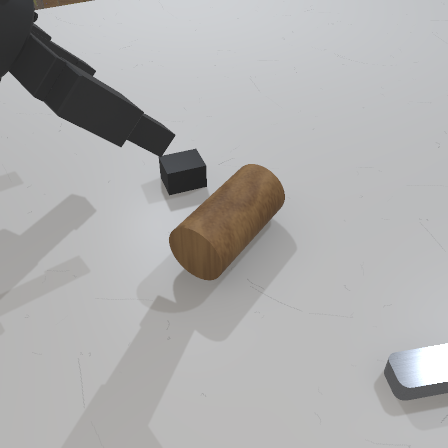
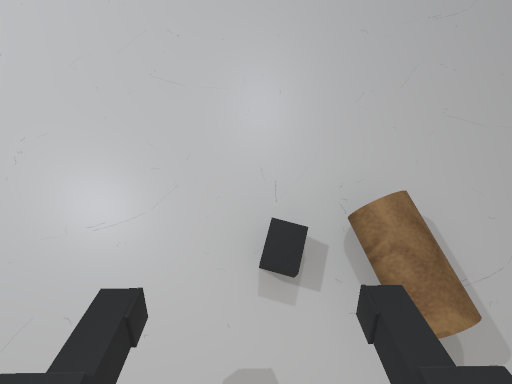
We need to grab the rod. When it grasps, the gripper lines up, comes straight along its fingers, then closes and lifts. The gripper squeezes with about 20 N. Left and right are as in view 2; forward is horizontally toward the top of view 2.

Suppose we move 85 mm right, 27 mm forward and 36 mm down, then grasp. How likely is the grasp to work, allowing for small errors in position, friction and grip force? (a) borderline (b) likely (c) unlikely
a
